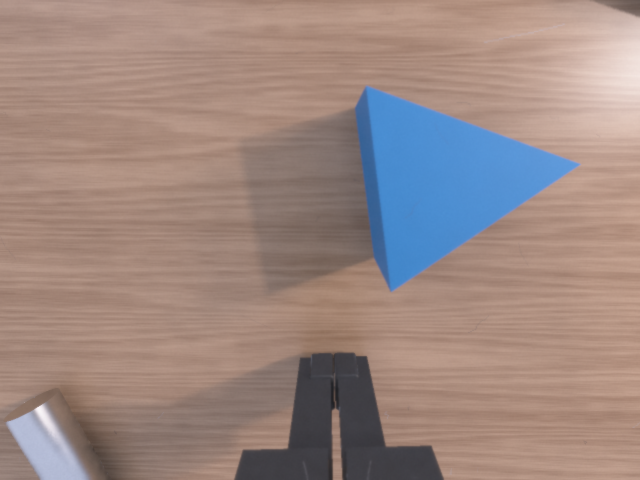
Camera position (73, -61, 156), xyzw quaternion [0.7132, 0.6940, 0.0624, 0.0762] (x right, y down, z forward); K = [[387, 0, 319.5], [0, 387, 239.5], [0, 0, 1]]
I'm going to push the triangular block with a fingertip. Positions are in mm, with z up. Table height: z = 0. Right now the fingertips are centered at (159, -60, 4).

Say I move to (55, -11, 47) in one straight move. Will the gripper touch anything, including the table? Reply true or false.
true
